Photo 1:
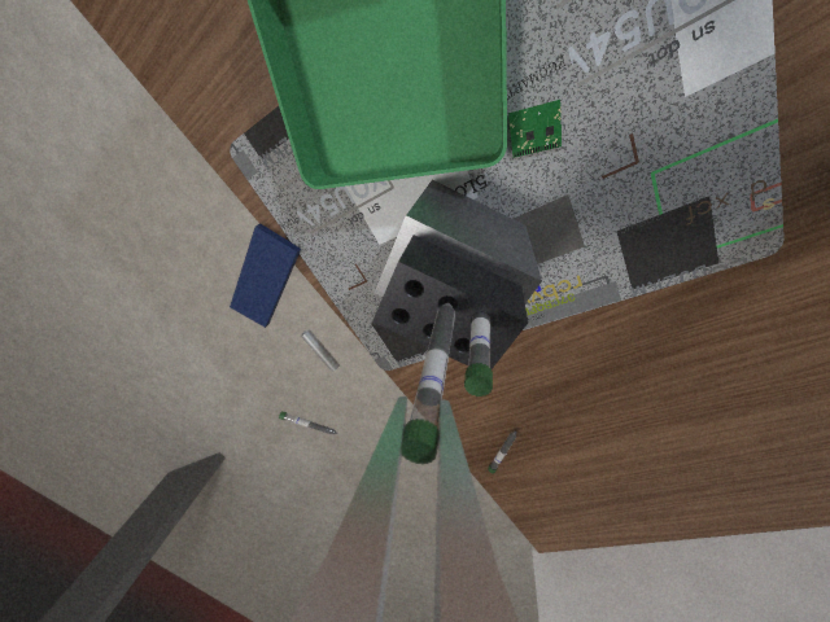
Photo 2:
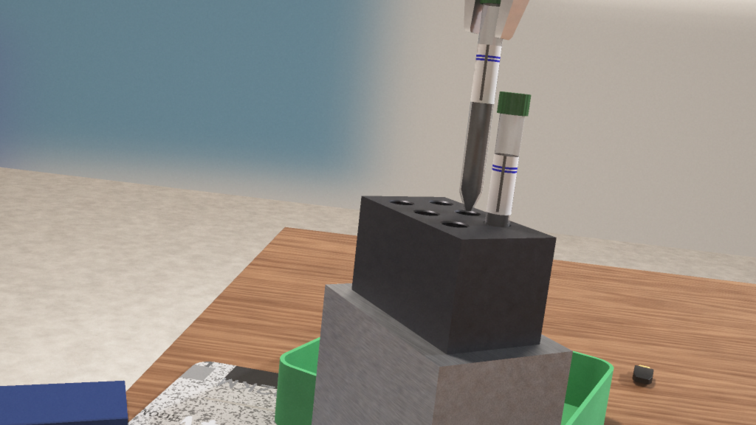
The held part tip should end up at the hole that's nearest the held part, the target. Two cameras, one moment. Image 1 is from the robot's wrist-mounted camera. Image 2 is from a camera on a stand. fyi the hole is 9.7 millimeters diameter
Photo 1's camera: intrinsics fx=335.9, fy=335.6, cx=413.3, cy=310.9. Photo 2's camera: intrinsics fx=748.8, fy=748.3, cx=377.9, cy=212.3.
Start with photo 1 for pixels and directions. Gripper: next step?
It's lined up and straight, so guide it straight in.
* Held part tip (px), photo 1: (448, 304)
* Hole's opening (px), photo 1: (447, 304)
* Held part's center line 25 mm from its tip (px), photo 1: (442, 332)
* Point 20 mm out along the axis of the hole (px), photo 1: (443, 326)
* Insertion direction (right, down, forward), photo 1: [0.19, -0.52, 0.83]
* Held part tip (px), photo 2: (467, 212)
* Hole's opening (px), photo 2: (467, 212)
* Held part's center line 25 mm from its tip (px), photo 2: (476, 150)
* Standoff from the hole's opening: 0.2 mm
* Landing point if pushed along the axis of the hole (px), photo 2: (467, 212)
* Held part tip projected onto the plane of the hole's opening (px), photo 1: (448, 304)
